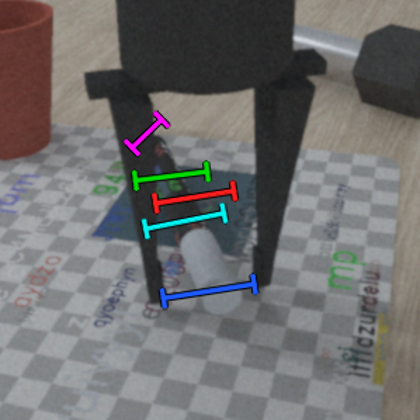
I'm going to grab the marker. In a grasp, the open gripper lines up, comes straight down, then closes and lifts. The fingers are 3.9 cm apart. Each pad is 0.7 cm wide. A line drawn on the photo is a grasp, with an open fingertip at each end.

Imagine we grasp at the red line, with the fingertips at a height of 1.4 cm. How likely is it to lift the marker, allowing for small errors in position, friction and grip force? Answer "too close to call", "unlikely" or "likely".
unlikely
